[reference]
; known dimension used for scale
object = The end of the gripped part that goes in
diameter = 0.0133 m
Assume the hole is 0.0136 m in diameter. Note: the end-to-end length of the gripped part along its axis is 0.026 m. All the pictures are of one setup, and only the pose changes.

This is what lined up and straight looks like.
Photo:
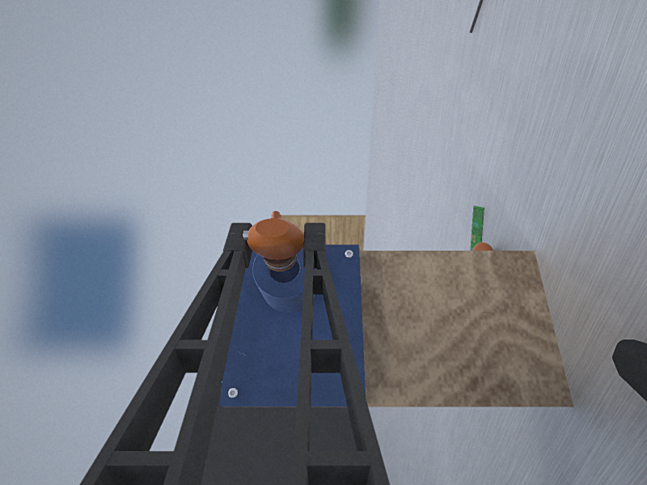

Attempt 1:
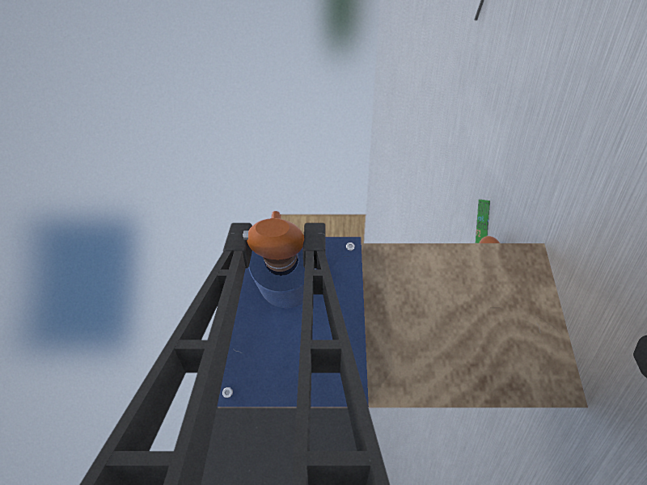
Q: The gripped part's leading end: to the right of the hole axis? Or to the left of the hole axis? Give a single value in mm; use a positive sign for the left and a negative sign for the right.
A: 0

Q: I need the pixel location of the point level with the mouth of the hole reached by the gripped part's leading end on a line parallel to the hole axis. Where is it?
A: (281, 259)

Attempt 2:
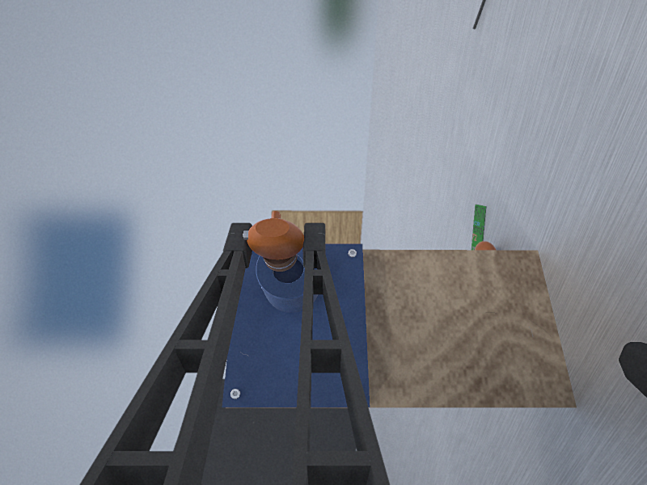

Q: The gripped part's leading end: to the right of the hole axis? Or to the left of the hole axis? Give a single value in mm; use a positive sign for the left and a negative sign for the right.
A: 2

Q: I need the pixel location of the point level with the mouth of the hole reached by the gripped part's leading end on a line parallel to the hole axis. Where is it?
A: (283, 265)

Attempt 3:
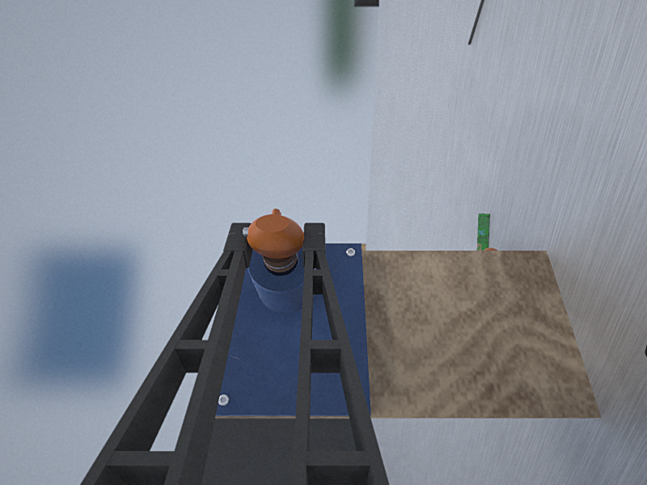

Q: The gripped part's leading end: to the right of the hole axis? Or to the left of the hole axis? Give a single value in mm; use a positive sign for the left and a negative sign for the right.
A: 0

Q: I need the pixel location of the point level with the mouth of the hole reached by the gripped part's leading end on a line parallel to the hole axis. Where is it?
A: (281, 260)

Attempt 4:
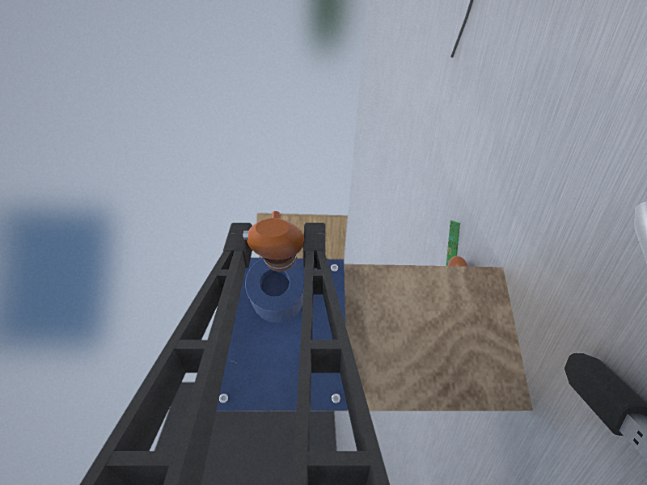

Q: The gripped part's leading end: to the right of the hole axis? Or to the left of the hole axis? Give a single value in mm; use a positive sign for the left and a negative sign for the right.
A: -4

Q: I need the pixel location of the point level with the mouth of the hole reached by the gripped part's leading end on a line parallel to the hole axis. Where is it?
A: (283, 277)
